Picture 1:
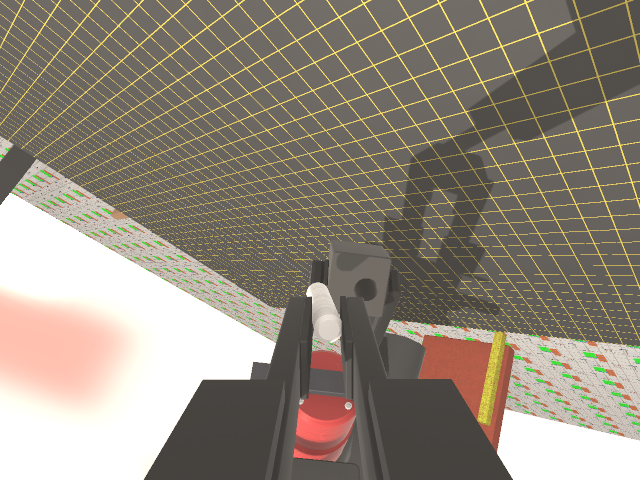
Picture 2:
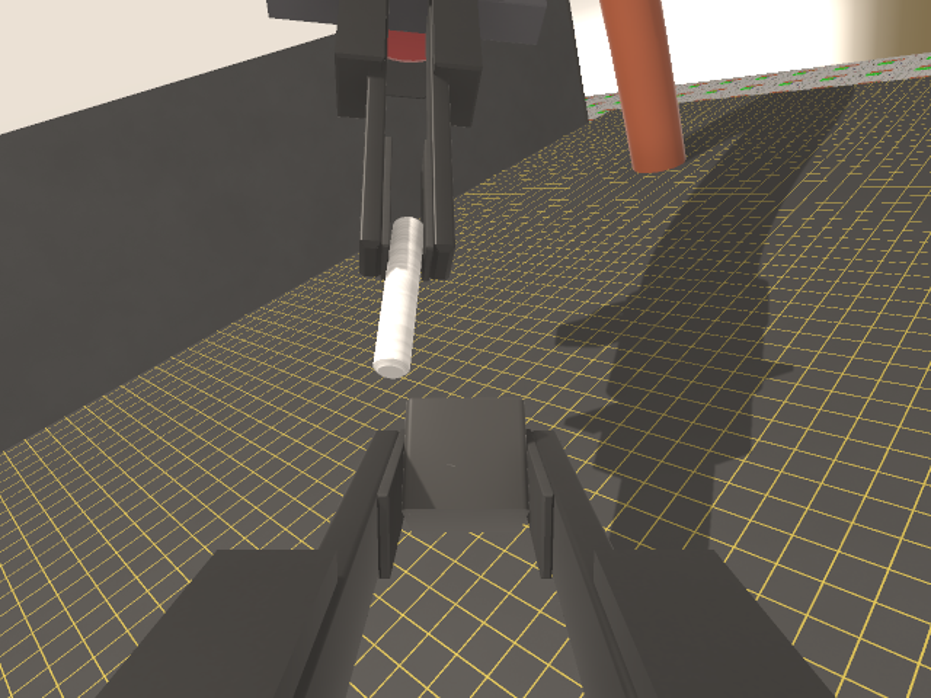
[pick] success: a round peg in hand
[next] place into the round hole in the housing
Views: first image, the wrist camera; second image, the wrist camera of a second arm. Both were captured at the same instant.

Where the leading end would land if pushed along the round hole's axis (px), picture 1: (317, 284)
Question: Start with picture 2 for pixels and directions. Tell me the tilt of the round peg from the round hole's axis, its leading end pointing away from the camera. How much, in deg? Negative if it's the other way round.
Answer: -5
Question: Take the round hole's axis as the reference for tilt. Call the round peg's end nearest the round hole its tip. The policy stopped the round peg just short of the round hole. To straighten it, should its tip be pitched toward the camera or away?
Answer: Its tip should be pitched away from the camera.
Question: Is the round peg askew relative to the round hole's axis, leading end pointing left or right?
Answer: Left
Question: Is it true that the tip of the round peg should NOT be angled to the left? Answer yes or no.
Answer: yes
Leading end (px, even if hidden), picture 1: (317, 292)
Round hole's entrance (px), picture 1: (366, 289)
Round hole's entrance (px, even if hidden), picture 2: (481, 415)
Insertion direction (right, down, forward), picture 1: [-0.02, -0.20, 0.98]
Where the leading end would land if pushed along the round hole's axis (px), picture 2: (388, 415)
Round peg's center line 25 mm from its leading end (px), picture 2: (400, 296)
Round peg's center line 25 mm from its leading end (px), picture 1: (322, 307)
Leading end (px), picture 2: (390, 372)
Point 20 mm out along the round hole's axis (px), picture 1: (371, 304)
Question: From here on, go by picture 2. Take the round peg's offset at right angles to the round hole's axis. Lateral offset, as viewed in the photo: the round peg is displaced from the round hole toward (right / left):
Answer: Left
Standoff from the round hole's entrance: 12.3 mm
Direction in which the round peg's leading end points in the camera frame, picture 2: [-0.05, 0.86, -0.52]
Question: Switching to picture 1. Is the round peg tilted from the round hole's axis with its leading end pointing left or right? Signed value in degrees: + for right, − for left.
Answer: -4
